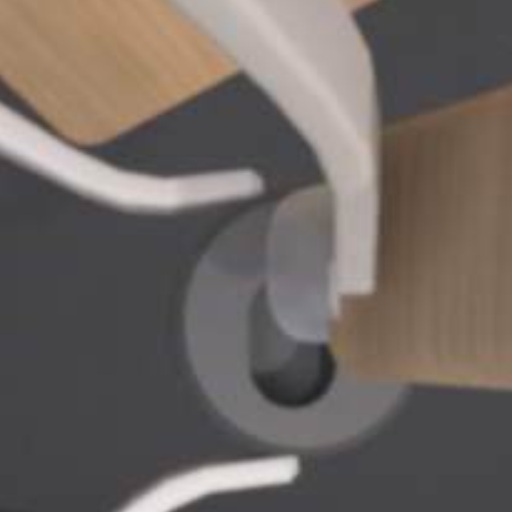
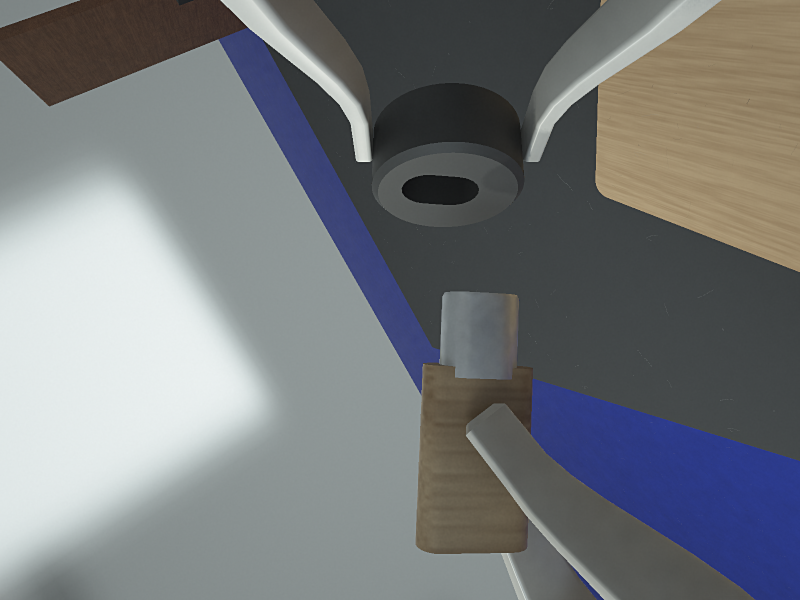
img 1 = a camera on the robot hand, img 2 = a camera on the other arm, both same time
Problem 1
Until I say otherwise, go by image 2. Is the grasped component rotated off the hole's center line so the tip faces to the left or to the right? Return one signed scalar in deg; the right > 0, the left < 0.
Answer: +4
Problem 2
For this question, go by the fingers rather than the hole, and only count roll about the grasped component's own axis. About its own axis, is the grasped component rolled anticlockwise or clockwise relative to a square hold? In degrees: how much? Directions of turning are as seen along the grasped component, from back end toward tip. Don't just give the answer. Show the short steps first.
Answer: Across its tip, its midline runs from [445, 292] to [515, 296]
Square in the fingers, that would run from [445, 292] to [515, 296]
So it's rolled about 0°
So: 0 degrees
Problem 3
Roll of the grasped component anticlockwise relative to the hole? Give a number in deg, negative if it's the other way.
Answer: -1
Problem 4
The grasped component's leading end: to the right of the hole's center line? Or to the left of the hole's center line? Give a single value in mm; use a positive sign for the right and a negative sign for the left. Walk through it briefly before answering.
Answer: Tip at [480, 294], hole at [440, 190]
Gap along the axis ≈ 34.6 mm
Pushed straight in, it lands at [476, 189]
Its miss has a component of 35.9 px to the right
Scale that way ≈ 3.21 px/mm
Offset = 35.9 / 3.21 = 11.2 mm
So: +11.2
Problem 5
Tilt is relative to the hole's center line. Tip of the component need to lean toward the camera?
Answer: No
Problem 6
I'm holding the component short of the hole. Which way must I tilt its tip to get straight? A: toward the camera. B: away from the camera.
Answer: B
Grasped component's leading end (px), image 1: [309, 267]
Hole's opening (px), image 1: [293, 341]
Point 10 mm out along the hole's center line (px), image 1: [300, 341]
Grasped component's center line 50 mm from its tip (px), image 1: [479, 246]
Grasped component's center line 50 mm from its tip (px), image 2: [474, 468]
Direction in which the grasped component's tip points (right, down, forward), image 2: [0.04, -1.00, 0.05]
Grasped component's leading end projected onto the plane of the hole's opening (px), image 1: [281, 279]
